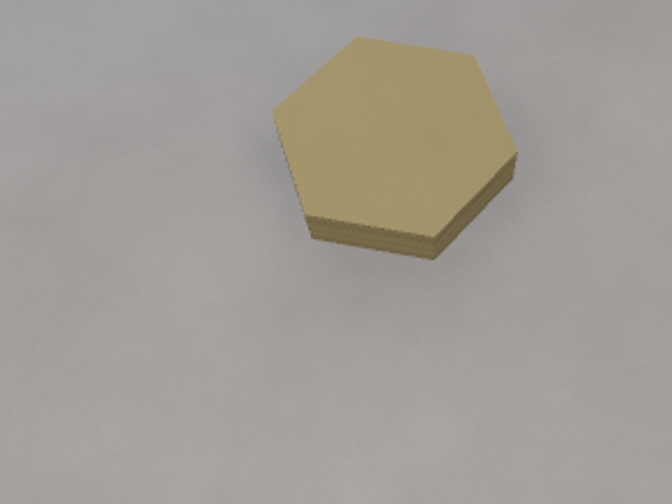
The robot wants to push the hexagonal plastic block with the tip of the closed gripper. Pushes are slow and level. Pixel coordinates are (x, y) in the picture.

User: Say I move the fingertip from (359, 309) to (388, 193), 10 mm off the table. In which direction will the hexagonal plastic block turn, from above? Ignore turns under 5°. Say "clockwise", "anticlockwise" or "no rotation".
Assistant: no rotation
